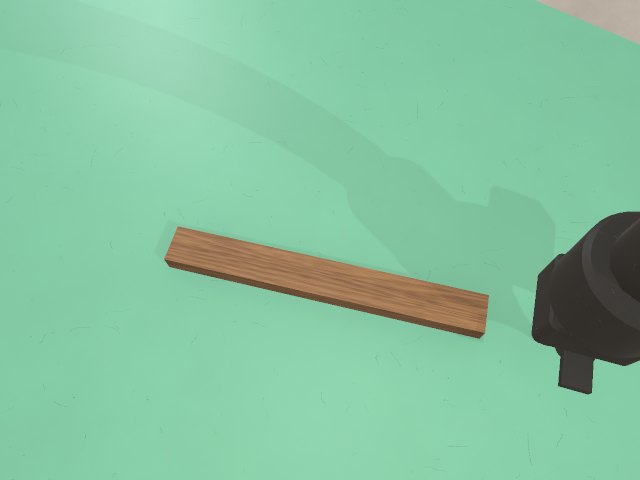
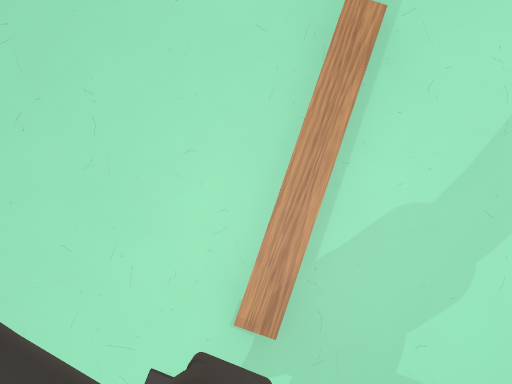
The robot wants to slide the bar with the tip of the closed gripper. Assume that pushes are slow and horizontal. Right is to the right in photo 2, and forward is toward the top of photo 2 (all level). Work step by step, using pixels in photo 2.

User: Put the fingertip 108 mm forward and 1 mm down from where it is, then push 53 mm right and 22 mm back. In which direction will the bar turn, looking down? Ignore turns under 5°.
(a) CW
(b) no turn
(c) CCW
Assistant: Center of mass: (311, 162)
Path: (223, 231) to (300, 263)
Looking along the push, its line passes 67 mm right of the center of mass.
Pushing on the right turns it counterclockwise.
Answer: c
